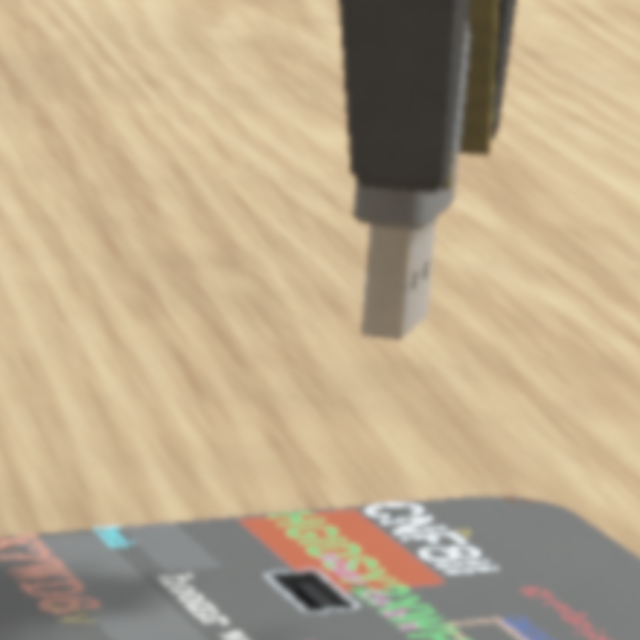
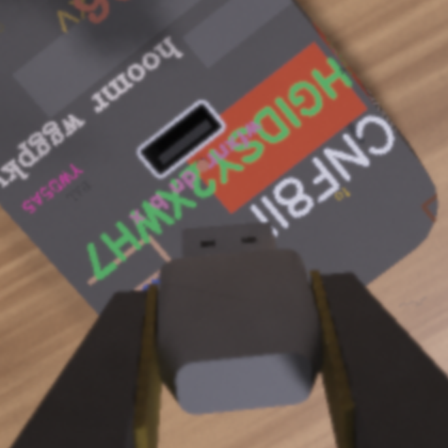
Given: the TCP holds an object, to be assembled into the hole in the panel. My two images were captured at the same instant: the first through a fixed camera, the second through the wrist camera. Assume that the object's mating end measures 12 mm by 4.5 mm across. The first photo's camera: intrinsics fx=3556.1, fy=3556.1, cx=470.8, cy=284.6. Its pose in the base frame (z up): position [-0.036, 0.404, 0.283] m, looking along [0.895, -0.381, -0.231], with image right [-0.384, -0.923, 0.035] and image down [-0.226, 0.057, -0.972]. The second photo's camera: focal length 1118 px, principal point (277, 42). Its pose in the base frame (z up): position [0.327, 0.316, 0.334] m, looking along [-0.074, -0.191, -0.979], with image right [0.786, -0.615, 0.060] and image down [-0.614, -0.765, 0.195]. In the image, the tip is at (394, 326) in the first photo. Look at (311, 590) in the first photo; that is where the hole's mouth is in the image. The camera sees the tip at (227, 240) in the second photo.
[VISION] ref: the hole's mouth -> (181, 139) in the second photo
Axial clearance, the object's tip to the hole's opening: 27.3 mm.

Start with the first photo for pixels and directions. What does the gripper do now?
Tilt the object's rear end 3° left, pivoting on its tip. Twist it 35° counterclockwise, as seen from its rear end. Shift the object 8 mm left and 5 mm towards the camera. Then push it straight in.

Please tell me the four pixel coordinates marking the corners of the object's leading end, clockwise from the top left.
(359, 335), (386, 312), (428, 317), (402, 341)

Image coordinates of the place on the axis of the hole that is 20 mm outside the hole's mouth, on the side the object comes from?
(316, 404)

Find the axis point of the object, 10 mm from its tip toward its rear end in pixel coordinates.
(402, 231)

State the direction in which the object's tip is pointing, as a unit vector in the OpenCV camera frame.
[-0.09, 0.97, 0.21]

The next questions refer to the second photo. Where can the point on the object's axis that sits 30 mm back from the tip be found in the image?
(241, 354)

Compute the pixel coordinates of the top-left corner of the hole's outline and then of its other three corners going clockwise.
(138, 151), (202, 101), (223, 126), (159, 176)

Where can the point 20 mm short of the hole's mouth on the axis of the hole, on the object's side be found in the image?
(177, 179)

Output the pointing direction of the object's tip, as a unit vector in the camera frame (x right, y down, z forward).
[-0.09, -0.24, 0.97]

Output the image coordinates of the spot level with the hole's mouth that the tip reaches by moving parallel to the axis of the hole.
(224, 176)

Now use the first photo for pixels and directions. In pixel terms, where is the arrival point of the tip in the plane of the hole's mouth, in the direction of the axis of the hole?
(386, 578)

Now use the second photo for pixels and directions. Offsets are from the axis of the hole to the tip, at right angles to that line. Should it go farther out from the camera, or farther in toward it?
Farther in toward the camera, 6 mm.

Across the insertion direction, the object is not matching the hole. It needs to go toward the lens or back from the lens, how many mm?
Toward the lens, 6 mm.
